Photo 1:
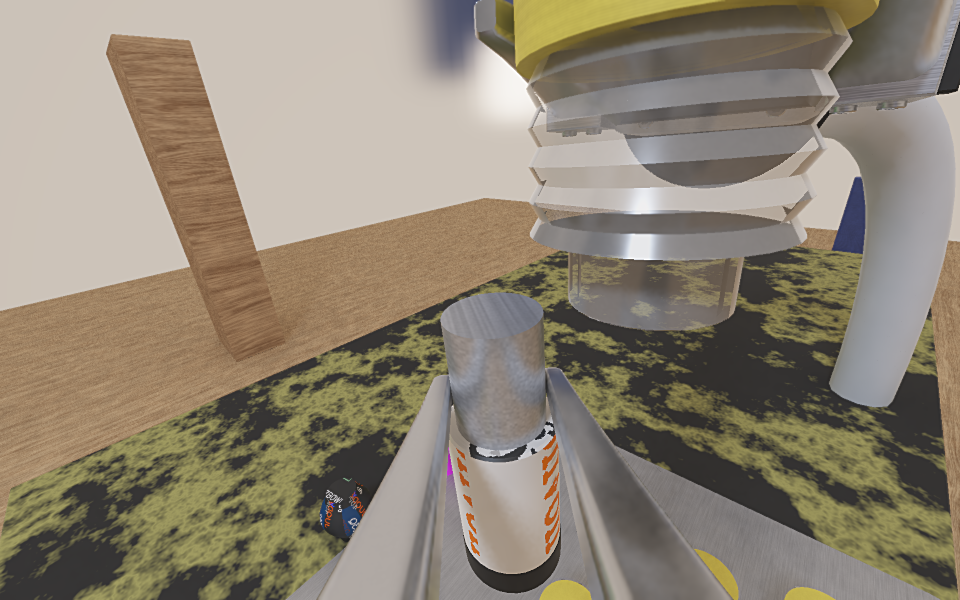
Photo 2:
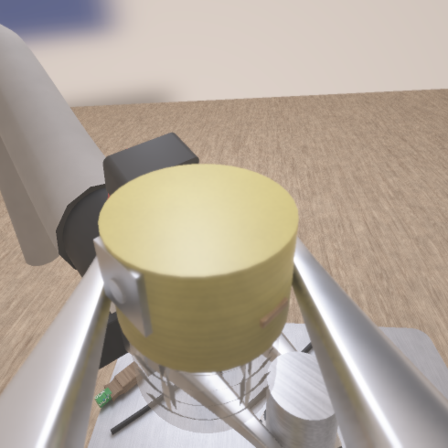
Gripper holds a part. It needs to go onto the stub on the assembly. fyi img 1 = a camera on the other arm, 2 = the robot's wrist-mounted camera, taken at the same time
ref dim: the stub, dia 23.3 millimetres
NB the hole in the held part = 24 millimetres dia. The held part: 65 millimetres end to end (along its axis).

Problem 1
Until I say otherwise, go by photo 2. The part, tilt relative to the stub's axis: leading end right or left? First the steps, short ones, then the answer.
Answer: Leading end at (206, 382)
50 mm back along its center line: (199, 257)
If it were straight, that would be at (195, 249)
The difference has a component of 5.5 px right
At about 3.96 px/mm, that's 5.5 / 3.96 = 1.4 mm
Its tail end leans asin(1.4 / 50) = 2° that way, so its leading end points left
So: left
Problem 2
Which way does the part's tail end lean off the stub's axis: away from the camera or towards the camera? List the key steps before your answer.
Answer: If it were straight, the part would be seen about 35° from end-on
It's seen about 32° from end-on
Its tail end leans 35 - 32 = 3° towards the camera, so its leading end points away from the camera
So: towards
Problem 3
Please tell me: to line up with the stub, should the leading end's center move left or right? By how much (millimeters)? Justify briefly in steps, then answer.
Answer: Leading end at (206, 382), stub at (303, 382)
Gap along the axis ≈ 7.3 mm
Pushed straight on, it lands at (207, 397)
Its miss has a component of 97.1 px left
Scale that way ≈ 3.2 px/mm
Offset = 97.1 / 3.2 = 30.3 mm
So: right, 30.3 mm
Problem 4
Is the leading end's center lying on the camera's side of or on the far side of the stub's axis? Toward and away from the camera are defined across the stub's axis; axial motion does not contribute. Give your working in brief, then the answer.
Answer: Photo 2: leading end at (206, 382), stub at (303, 382)
Photo 1: leading end at (645, 299), stub at (491, 313)
Let g be the gap along the axis, d the offset away from photo 2's camera, and s the offset to the right in photo 2
s ≈ -30.4 mm
In photo 2 it looks -7.5 mm out along the axis: 0.6 g + 0.79 d + 0.15 s = -7.5
In photo 1 it looks 0.0 mm out along the axis: 0.9 g - 0.31 d + 0.31 s = 0.0
Solving: g = 7.3 mm, d = -9.3 mm
So: camera's side
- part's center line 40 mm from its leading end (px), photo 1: (667, 42)
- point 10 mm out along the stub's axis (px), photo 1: (487, 271)
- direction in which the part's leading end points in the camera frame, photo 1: [0.07, 0.93, 0.35]
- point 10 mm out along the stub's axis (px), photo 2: (305, 361)
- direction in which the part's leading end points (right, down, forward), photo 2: [0.06, 0.89, 0.46]
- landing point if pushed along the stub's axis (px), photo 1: (642, 334)
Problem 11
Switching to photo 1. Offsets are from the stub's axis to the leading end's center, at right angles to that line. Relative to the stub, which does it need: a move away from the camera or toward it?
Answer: away
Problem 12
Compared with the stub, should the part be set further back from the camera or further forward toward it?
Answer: Further back
